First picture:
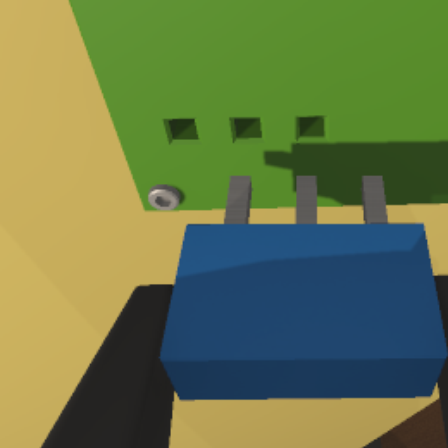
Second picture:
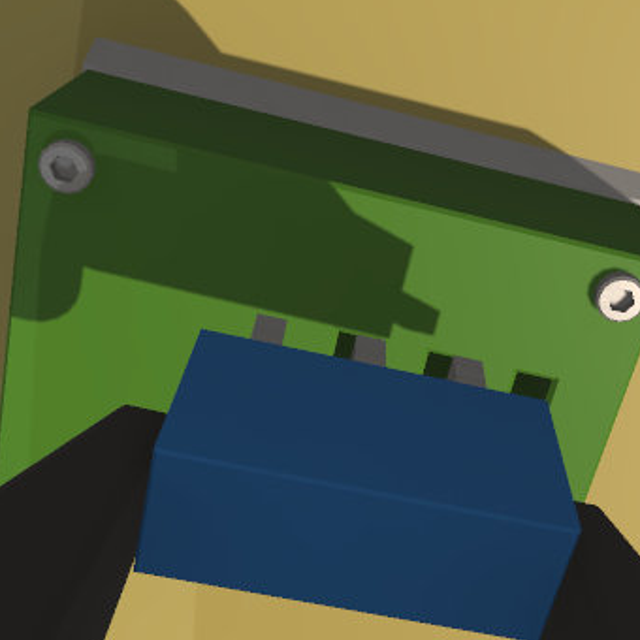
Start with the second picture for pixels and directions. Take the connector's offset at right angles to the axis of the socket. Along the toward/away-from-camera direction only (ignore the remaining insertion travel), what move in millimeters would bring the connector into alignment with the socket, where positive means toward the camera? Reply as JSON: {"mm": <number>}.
{"mm": -7.3}
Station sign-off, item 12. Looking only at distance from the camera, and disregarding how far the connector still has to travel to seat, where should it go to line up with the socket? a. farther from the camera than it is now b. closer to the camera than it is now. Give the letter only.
a
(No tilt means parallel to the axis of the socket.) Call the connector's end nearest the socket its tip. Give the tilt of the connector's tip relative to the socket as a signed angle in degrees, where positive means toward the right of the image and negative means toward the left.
-2°
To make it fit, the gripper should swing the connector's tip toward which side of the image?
Right
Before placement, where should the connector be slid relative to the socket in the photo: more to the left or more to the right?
It should be slid more to the right.
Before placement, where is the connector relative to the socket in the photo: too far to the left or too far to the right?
It's too far to the left.
